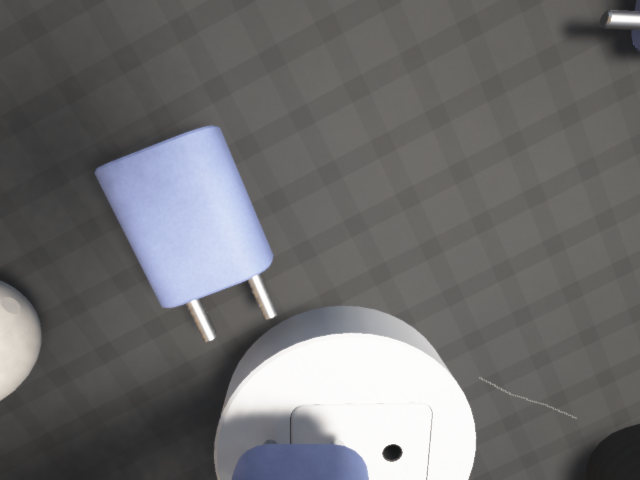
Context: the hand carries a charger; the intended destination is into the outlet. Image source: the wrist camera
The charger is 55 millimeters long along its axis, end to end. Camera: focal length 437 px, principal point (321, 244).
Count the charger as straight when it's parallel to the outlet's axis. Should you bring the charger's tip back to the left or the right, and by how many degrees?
The left, 2.7°

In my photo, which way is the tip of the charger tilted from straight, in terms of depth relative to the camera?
Away from the camera

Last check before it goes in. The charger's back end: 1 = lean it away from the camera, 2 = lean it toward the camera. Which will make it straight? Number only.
1

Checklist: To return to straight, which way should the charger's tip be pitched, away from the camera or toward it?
The tip should be pitched 4.2° toward the camera.

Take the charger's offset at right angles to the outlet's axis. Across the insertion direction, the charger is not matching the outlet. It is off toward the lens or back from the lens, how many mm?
Toward the lens, 7.2 mm.

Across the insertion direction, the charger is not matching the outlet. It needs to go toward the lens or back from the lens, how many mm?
Back from the lens, 7.2 mm.

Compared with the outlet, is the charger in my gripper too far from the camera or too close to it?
It's too close to the camera.

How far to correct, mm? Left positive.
-16.0 mm

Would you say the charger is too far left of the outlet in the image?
Yes

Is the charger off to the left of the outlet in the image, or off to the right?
It's off to the left.
